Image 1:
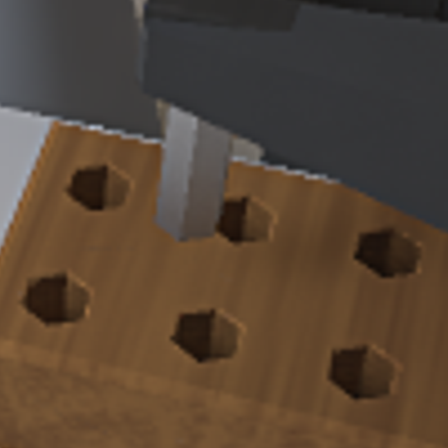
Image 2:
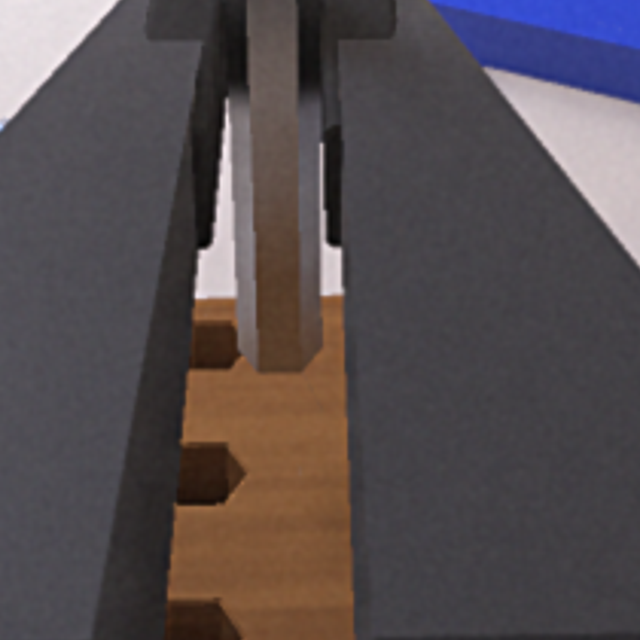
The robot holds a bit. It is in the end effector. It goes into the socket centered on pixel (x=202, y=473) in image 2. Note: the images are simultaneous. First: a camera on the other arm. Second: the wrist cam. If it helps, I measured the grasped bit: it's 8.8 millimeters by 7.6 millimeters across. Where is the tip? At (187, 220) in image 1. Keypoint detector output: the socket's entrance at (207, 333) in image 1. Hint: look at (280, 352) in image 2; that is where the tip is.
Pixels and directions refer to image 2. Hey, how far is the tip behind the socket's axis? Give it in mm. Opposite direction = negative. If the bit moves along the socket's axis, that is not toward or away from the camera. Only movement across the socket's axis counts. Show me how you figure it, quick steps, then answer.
Image 2: tip at (280, 352), socket at (202, 473)
Image 1: tip at (187, 220), socket at (207, 333)
Let g be the gap along the axis, d the offset away from image 2's camera, and s the offset to the right in image 2
s ≈ 8.6 mm
In image 2 it looks 11.2 mm out along the axis: 0.71 g + 0.71 d - 0.03 s = 11.2
In image 1 it looks -5.0 mm across the axis (right is positive): -1.0 d + 0.04 s = -5.0
Solving: g = 10.8 mm, d = 5.3 mm
Answer: 5.3
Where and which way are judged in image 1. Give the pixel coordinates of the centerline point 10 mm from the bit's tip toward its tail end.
(196, 164)
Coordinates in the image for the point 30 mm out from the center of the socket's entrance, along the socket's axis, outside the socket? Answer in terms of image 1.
(237, 166)
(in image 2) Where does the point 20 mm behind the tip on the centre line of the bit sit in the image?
(276, 192)
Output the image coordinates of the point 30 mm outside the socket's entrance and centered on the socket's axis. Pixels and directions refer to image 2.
(189, 236)
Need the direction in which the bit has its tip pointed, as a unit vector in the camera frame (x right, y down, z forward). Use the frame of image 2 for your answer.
[0.00, 0.90, 0.44]
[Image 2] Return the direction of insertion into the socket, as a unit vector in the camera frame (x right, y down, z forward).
[0.00, 0.90, 0.44]
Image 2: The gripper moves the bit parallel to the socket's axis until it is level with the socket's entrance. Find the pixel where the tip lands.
(282, 431)
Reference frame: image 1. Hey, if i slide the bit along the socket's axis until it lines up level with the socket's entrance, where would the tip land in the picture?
(179, 277)
